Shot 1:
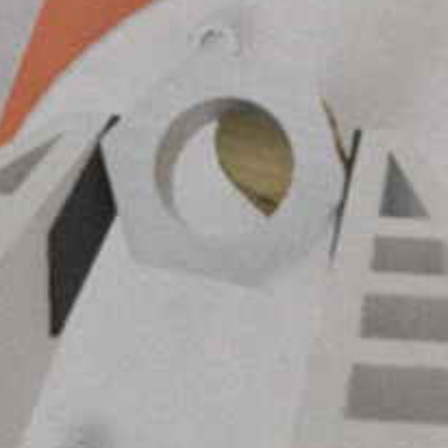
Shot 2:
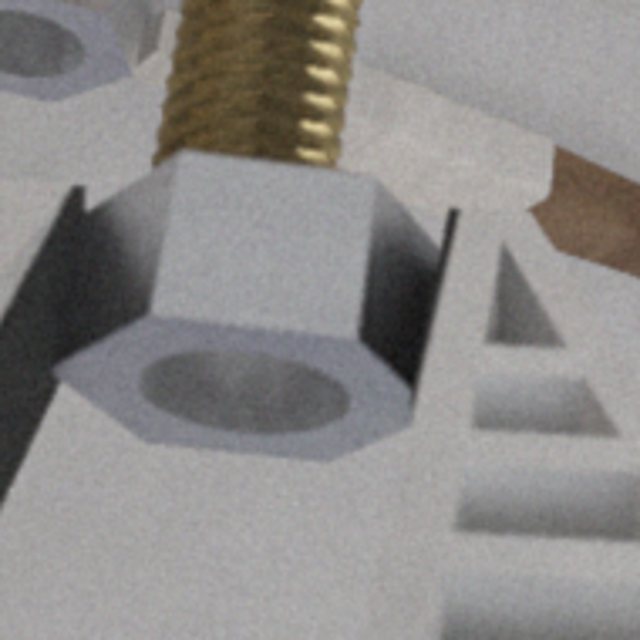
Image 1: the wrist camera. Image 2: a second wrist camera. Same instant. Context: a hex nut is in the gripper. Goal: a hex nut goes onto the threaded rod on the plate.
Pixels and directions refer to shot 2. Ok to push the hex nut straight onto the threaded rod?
Not yet. Shift the hex nut 2 mm left and 4 mm away from the camera. Then push it straight on.
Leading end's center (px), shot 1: (238, 180)
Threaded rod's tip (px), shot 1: (274, 136)
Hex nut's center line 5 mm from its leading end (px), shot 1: (230, 172)
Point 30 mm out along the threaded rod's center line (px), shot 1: (224, 59)
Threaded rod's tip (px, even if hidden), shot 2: (232, 248)
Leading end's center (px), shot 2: (269, 232)
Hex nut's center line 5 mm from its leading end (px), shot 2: (255, 325)
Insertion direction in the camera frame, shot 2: [0.04, -0.81, 0.59]
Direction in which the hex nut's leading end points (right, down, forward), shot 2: [0.04, -0.81, 0.59]
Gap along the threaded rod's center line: 1 mm
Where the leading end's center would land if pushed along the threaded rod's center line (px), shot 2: (272, 218)
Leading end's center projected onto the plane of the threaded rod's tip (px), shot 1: (239, 181)
